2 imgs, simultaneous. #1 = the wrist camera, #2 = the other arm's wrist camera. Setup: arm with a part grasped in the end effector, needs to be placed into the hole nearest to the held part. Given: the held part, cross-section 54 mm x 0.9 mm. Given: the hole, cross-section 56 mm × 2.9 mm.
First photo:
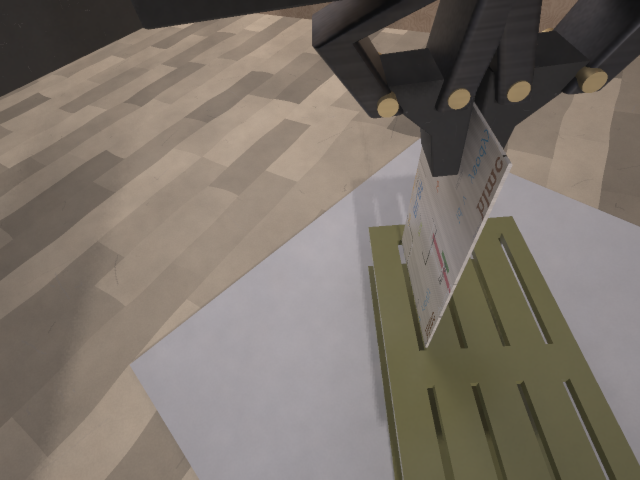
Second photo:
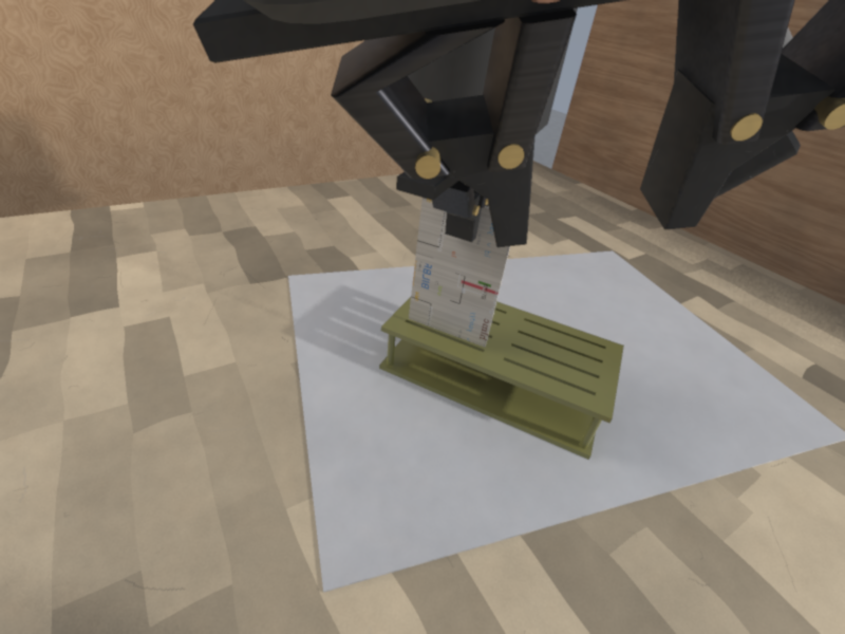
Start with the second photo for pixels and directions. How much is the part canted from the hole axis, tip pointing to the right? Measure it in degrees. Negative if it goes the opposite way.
0
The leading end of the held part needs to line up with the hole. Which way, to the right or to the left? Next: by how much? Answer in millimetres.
Left, 1.1 mm
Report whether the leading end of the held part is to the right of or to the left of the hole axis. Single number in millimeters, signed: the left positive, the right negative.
-1.1
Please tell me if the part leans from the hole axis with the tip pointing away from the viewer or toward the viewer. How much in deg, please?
Toward, 4 degrees
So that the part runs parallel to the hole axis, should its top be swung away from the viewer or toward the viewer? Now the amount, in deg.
Toward, 4 degrees
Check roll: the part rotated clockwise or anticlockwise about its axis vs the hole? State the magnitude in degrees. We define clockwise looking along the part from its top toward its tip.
0 degrees
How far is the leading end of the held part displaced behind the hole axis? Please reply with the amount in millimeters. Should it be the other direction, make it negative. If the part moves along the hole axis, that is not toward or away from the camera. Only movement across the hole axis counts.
0.6
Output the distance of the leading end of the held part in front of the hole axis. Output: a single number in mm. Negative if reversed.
-0.6
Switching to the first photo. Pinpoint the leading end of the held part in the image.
(413, 287)
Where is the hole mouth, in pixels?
(409, 288)
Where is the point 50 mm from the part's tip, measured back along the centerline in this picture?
(438, 203)
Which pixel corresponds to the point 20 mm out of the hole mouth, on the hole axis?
(414, 262)
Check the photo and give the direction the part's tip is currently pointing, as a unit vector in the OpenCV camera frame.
[0.04, 0.65, 0.76]
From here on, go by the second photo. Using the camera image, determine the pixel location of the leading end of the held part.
(445, 332)
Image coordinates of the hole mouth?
(443, 335)
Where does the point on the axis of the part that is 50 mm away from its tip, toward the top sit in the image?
(458, 262)
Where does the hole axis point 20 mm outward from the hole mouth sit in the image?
(447, 310)
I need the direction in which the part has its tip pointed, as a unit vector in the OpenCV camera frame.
[-0.11, 0.82, 0.56]
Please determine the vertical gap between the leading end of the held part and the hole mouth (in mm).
2.2 mm
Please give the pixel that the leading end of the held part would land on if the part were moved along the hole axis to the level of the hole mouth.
(445, 334)
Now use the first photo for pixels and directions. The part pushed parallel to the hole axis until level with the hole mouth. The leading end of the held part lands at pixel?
(412, 290)
